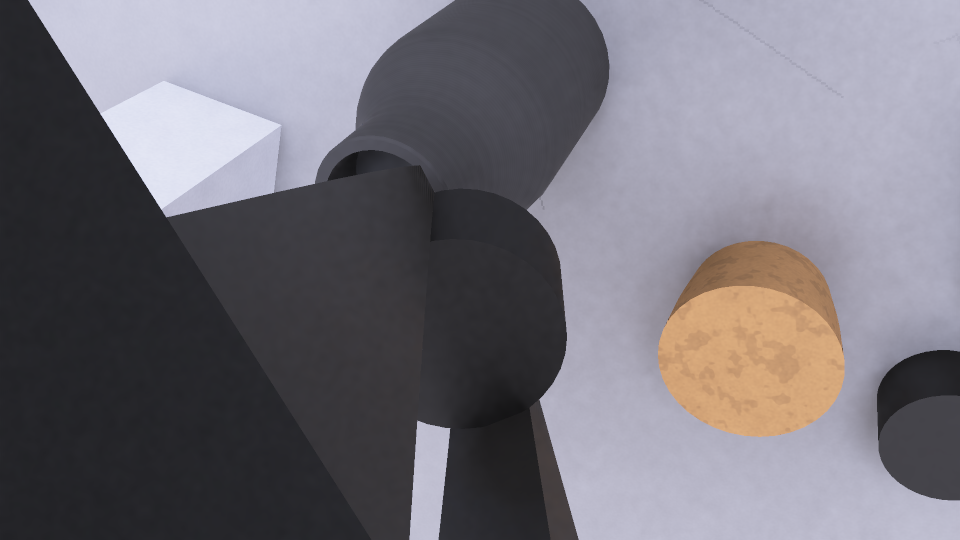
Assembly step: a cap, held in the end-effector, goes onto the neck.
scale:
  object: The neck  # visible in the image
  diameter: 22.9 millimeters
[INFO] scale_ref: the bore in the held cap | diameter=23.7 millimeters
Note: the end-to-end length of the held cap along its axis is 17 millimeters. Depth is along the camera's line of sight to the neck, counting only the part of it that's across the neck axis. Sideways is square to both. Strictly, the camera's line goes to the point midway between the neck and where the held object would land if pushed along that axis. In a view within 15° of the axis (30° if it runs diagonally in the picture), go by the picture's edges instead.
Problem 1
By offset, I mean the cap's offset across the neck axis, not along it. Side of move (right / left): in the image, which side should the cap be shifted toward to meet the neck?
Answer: Left

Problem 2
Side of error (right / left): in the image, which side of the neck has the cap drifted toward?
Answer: Right

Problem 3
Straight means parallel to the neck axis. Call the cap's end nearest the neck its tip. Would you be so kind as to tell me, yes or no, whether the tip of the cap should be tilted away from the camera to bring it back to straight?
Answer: No

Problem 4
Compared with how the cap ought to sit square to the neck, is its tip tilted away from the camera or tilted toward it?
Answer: Away from the camera

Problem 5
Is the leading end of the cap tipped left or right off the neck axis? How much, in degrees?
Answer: Left, 11°

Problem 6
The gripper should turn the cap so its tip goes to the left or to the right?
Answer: So the tip goes to the right.
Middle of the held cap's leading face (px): (464, 278)
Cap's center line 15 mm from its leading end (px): (458, 332)
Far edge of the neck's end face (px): (347, 254)
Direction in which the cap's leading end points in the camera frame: [0.04, -0.44, 0.90]
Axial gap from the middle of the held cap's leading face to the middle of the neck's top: 9.0 mm
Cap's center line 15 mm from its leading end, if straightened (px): (424, 336)
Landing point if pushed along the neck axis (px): (485, 248)
